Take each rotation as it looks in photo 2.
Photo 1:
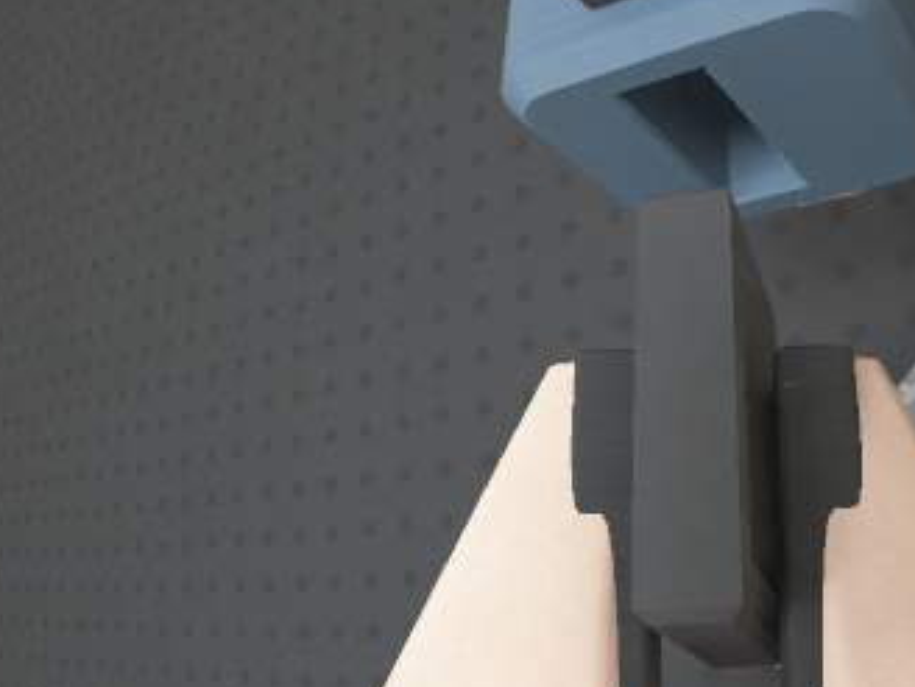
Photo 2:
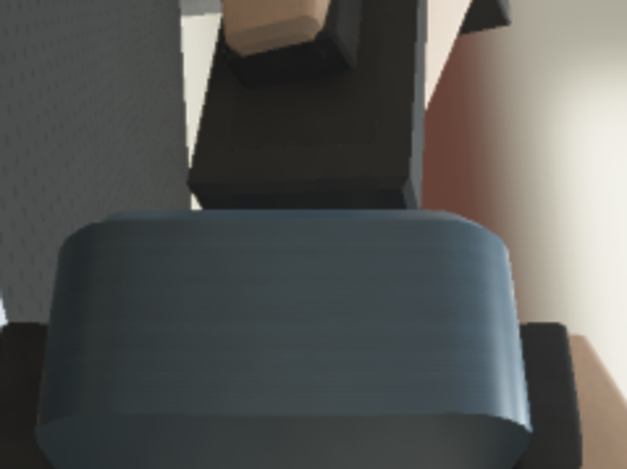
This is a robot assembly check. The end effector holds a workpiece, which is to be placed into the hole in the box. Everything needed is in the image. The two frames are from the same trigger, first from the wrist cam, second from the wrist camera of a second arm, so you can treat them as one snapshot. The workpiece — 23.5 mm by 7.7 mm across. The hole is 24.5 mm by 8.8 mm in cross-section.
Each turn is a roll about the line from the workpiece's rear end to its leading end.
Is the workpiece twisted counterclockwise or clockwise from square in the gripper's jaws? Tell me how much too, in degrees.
Clockwise, 11.7°
